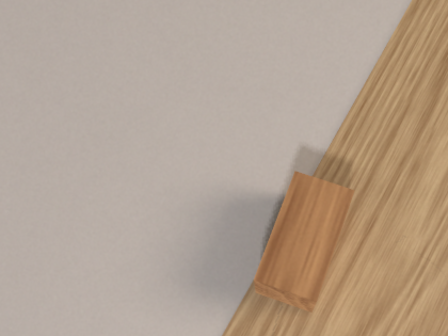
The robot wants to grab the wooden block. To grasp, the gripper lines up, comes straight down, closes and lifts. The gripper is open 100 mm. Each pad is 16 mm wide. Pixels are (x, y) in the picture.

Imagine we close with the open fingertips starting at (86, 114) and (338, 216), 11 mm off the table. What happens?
A finger hits the wooden block on the way in.
